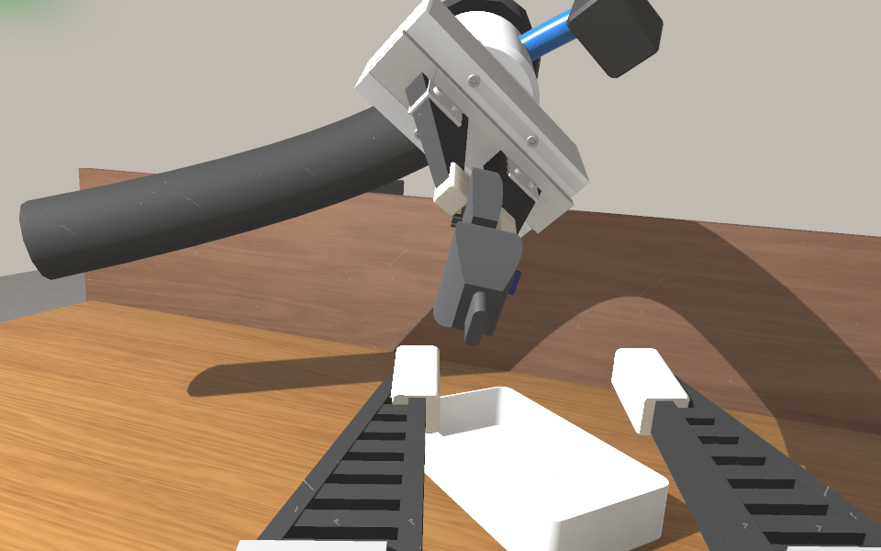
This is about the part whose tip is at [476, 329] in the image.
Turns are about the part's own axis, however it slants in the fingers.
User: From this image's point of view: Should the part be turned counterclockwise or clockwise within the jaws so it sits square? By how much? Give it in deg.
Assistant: Clockwise, 32 degrees

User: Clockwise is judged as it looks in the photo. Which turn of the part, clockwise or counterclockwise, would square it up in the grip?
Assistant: Clockwise

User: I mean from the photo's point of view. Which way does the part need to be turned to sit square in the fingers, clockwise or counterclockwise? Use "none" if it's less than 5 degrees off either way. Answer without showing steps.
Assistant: Clockwise

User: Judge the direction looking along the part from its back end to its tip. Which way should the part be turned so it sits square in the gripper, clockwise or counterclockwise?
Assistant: Counterclockwise
